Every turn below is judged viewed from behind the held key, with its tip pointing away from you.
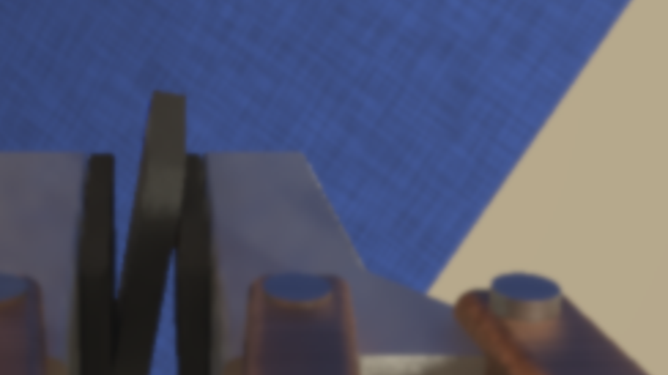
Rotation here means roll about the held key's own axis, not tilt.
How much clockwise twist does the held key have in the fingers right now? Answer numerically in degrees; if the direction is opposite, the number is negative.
9
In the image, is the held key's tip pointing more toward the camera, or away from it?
away
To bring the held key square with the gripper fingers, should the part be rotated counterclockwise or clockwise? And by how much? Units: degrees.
counterclockwise, 9°
